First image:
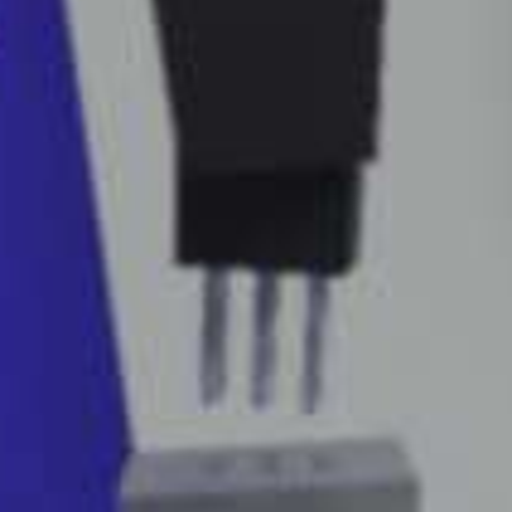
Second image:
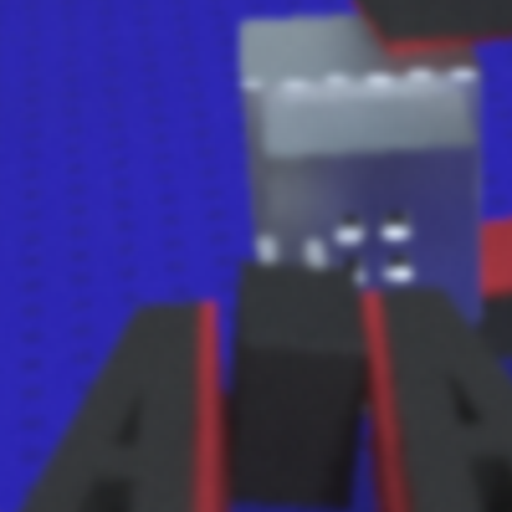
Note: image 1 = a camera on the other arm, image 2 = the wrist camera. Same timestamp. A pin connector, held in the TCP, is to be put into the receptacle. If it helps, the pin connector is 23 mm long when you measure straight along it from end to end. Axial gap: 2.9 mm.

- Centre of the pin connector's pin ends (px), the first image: (262, 404)
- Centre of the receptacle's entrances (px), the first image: (267, 464)
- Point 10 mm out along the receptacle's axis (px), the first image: (256, 306)
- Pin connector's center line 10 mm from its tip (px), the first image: (269, 251)
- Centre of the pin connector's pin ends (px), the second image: (284, 291)
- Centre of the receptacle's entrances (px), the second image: (374, 266)
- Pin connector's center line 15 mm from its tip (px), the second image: (293, 376)
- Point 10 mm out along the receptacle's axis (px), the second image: (384, 332)
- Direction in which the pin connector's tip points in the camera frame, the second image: [-0.05, -0.46, 0.89]
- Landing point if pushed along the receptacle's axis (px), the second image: (283, 272)
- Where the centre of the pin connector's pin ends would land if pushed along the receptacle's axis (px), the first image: (265, 446)
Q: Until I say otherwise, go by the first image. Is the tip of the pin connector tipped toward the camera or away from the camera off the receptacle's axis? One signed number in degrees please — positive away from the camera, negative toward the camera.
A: 1
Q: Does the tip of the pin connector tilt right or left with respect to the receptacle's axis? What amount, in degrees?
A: 6° left
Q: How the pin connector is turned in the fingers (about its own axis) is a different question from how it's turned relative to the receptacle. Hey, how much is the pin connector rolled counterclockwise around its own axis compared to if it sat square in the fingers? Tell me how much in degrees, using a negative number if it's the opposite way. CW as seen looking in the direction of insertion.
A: -9
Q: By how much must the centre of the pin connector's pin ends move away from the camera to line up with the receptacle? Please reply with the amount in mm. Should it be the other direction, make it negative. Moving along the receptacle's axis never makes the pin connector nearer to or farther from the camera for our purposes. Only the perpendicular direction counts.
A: -6.9
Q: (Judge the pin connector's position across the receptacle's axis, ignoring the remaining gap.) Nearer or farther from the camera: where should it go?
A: nearer
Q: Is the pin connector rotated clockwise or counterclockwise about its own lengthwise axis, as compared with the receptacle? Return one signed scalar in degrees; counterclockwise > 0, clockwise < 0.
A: -9
